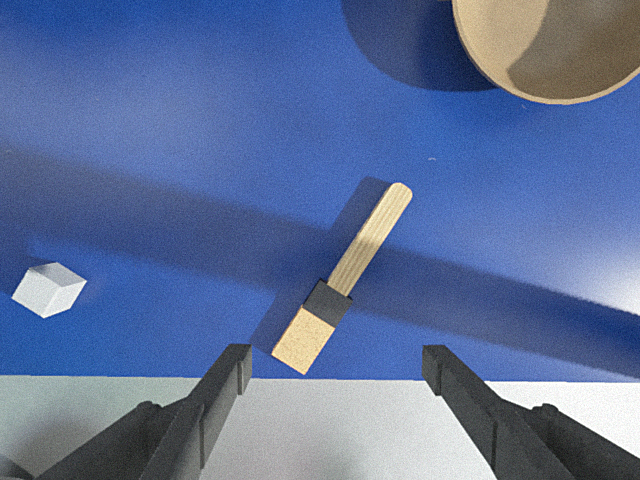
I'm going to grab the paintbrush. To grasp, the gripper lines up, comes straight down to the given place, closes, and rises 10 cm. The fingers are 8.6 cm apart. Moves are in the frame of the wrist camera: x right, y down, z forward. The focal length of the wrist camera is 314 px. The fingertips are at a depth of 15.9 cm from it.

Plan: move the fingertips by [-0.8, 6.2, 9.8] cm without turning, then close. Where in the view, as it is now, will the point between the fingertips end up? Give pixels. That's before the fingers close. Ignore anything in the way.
[320, 389]

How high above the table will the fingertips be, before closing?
0.6 cm

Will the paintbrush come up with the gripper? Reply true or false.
false

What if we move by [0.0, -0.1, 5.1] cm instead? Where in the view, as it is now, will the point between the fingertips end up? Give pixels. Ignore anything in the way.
[332, 329]

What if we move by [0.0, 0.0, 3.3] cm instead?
[334, 338]

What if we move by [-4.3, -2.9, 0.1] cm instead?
[252, 302]

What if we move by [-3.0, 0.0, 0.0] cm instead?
[278, 359]
